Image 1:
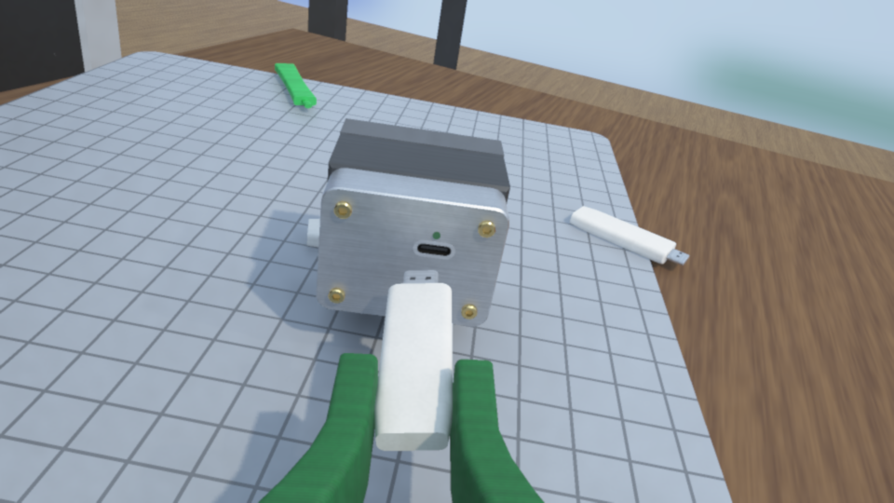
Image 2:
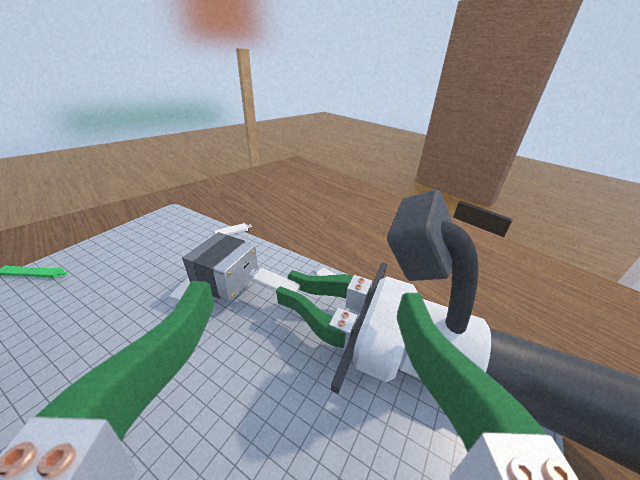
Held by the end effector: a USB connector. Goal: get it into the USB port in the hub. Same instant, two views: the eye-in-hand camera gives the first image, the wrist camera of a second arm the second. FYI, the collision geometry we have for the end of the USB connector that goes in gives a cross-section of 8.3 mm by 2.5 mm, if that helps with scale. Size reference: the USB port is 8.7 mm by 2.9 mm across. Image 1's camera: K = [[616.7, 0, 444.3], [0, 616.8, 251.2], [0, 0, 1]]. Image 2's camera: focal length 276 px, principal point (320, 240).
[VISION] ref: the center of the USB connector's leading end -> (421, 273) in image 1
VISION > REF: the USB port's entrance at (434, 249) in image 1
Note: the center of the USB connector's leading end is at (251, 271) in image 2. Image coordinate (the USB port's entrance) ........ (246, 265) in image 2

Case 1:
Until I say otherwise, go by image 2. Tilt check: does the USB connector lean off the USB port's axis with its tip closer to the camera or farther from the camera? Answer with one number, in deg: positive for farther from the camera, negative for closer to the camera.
-4
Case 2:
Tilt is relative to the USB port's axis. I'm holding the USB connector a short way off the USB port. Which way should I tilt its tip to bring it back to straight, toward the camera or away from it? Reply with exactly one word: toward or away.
away
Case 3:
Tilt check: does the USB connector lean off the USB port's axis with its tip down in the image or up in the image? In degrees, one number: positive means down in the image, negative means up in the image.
-3
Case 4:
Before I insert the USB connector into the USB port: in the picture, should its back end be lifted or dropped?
Lifted
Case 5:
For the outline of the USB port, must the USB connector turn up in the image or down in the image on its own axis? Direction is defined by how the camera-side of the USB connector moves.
Up
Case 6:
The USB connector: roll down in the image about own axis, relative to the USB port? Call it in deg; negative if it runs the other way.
10
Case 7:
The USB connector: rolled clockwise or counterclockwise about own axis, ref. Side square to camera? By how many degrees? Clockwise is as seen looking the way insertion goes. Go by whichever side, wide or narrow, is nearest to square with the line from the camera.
Can't tell exactly from this view: somewhere between 39° clockwise and 11° counterclockwise. I'd look again from closer, or from another side.
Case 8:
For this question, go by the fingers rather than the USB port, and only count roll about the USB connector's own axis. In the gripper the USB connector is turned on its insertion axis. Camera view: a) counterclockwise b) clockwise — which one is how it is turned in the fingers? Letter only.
a
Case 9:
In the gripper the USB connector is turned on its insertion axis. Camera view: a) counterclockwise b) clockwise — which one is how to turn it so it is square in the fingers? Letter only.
b
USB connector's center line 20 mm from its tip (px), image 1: (418, 330)
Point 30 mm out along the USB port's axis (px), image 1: (432, 322)
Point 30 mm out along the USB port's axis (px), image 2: (272, 275)
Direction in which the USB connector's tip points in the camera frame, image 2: [-0.91, -0.33, 0.27]
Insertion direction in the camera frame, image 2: [-0.91, -0.26, 0.33]
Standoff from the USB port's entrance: 7.6 mm
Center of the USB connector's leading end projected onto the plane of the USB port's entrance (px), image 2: (244, 269)
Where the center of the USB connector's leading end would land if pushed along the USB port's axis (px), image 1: (422, 257)
